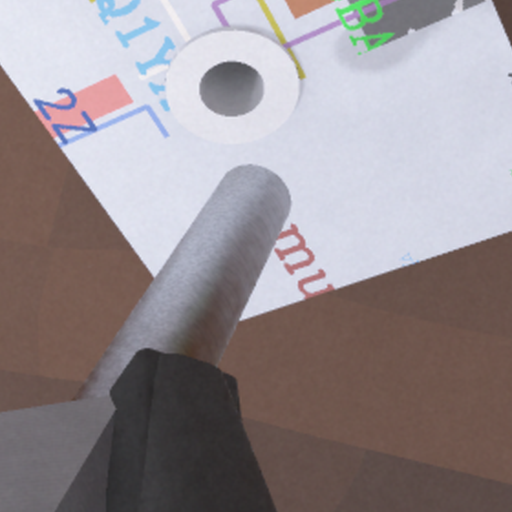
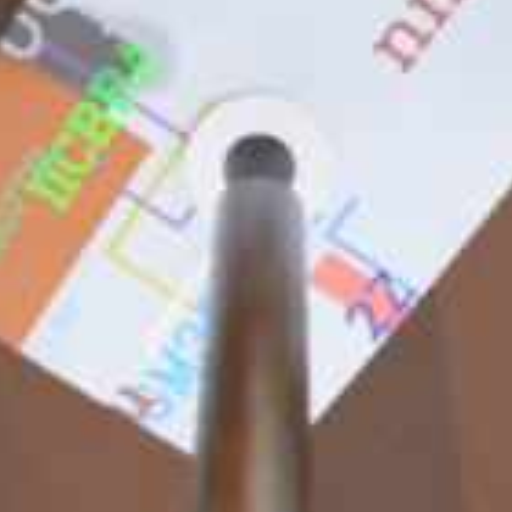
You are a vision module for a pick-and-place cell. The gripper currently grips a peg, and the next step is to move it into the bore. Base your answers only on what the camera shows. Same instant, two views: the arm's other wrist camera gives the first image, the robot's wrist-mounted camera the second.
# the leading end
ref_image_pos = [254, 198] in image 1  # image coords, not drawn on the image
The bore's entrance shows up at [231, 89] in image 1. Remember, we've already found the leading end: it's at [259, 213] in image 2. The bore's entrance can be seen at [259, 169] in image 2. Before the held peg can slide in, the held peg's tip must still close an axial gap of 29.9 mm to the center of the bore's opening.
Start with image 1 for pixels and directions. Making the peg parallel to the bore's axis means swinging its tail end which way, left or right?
right
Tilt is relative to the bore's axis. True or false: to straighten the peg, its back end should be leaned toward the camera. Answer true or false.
false
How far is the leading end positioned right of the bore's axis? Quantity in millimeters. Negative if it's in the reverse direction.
2.4
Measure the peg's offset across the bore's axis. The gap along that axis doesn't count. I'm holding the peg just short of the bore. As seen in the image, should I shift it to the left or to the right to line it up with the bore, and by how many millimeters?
To the left, 2.4 mm
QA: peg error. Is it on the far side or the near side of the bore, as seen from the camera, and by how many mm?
Far side, 1.6 mm
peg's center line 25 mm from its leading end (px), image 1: [204, 286]
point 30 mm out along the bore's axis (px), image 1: [237, 190]
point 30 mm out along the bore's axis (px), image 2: [259, 236]
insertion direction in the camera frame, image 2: [0.00, -0.34, 0.94]
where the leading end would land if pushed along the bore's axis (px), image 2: [259, 151]
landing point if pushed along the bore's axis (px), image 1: [245, 96]
